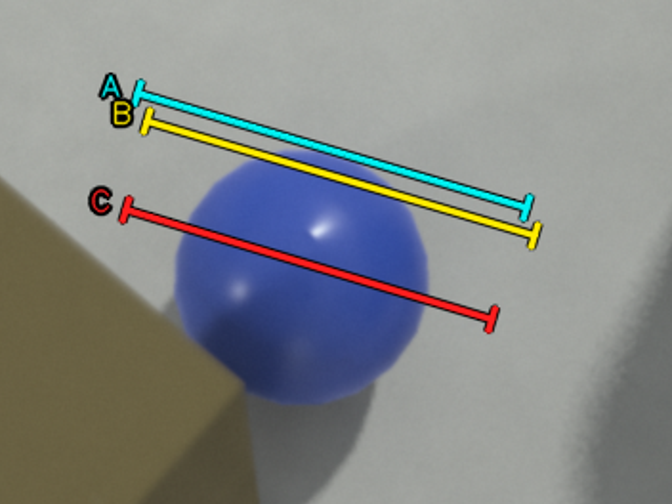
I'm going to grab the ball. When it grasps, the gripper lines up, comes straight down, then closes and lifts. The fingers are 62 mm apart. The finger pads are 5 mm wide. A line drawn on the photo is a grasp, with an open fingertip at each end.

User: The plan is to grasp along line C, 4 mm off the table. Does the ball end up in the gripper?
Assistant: Yes
